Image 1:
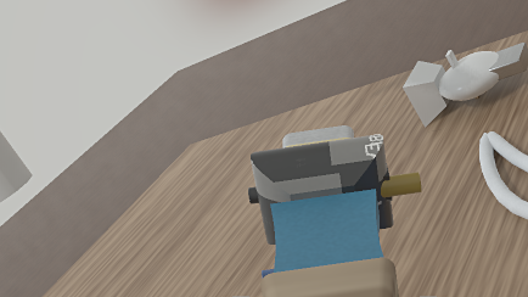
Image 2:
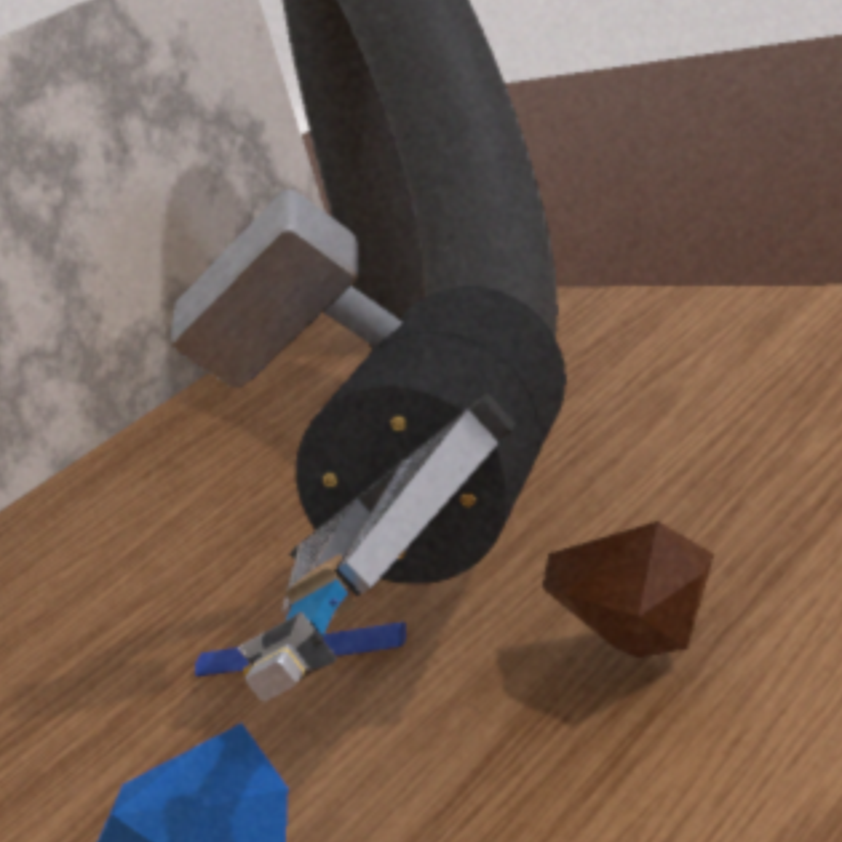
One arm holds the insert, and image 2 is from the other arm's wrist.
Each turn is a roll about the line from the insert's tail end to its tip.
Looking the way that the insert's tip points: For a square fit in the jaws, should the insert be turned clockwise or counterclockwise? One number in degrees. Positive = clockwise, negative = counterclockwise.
8

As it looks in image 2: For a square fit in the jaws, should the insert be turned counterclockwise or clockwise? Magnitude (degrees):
Counterclockwise, 8°

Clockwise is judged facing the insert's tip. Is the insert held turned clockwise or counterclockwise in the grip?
Clockwise

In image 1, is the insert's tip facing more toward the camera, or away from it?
Away
